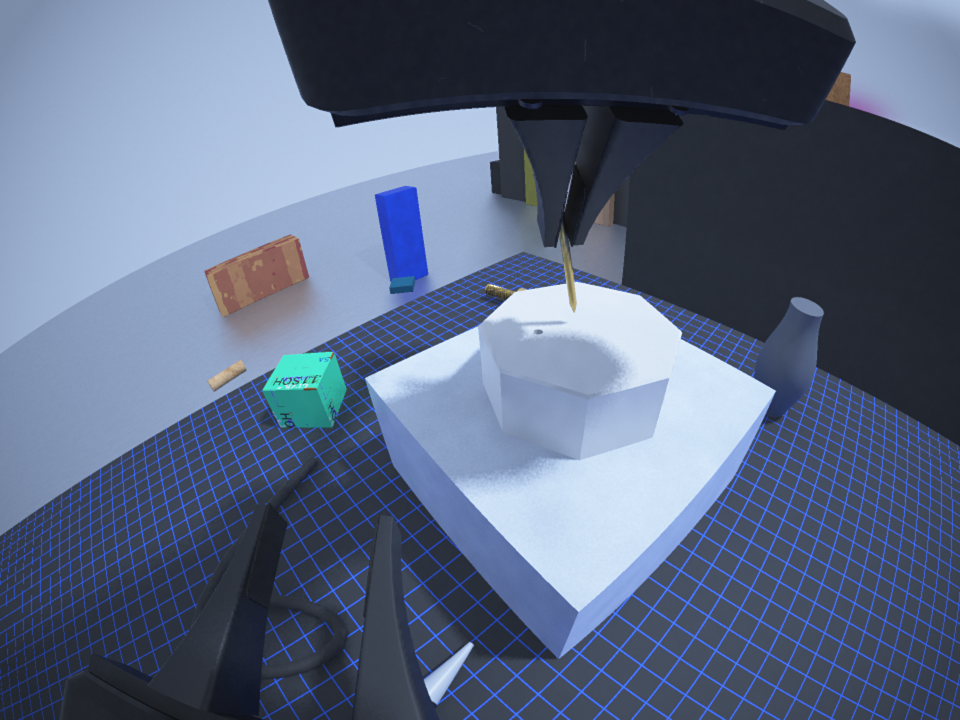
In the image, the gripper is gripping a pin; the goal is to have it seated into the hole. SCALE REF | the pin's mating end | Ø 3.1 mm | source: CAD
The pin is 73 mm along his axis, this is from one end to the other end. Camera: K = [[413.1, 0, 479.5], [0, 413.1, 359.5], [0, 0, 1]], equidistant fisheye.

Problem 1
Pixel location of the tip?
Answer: [574, 312]
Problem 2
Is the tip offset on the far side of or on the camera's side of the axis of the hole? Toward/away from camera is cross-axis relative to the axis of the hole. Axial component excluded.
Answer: far side
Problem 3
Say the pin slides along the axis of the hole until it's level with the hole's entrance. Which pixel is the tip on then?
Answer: [573, 322]
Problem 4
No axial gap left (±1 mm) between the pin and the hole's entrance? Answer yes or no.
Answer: no
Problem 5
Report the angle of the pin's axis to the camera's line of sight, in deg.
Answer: 53 degrees
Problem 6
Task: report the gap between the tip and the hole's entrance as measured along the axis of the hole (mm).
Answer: 5 mm
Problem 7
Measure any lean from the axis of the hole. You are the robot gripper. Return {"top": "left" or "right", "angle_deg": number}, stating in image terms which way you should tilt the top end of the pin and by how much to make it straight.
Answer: {"top": "right", "angle_deg": 9}
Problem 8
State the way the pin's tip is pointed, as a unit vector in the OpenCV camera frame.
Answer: [0.24, 0.72, 0.65]
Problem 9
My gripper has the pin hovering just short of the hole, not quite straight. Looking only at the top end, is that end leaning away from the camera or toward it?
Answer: Toward the camera.
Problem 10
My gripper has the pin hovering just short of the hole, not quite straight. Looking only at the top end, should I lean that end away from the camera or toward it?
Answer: Away from the camera.
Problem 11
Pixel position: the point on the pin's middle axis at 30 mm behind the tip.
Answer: [564, 244]
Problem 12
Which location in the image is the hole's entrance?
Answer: [538, 331]
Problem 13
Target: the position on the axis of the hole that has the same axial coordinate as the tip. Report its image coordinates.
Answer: [538, 321]
